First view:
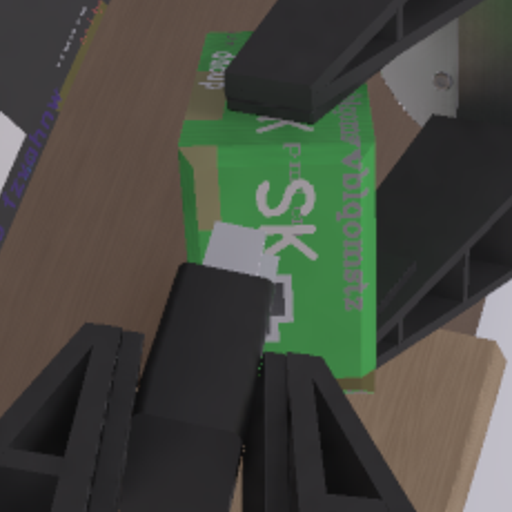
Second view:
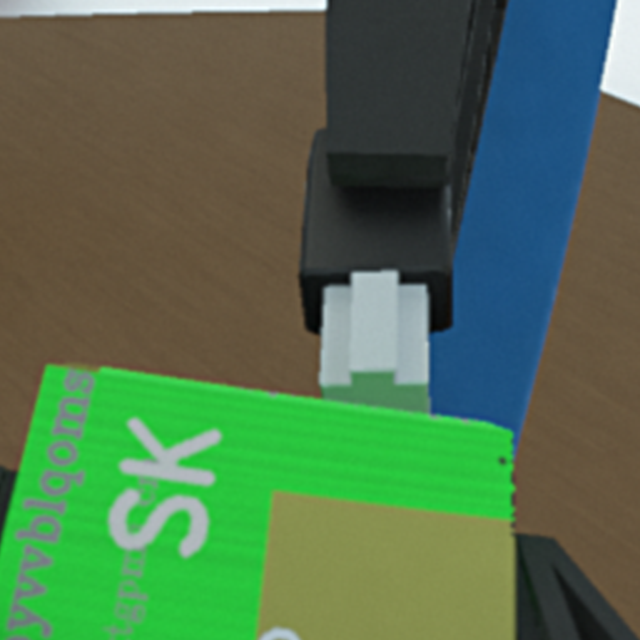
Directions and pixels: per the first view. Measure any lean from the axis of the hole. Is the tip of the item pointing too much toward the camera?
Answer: Yes
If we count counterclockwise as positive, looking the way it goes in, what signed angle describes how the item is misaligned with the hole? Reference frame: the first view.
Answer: -12°
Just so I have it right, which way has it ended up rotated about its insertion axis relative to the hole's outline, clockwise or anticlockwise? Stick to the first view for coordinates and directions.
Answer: Clockwise
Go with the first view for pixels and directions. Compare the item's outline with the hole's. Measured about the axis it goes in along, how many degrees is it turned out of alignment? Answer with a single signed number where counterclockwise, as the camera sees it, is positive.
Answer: -12 degrees
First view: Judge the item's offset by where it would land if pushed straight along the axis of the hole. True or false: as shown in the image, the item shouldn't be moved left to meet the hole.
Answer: True
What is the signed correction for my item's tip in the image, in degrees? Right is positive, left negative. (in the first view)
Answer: -4°
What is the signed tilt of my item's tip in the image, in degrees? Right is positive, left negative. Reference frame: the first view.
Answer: 4°
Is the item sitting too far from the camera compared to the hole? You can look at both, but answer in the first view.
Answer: No
